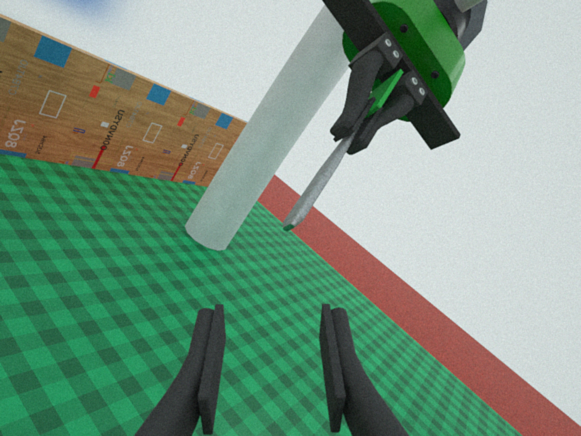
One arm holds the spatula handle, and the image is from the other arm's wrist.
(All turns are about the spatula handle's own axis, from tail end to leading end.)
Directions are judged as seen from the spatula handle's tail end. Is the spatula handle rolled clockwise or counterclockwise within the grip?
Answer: Clockwise
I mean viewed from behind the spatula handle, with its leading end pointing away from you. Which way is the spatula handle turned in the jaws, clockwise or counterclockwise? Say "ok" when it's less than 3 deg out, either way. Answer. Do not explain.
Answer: Clockwise
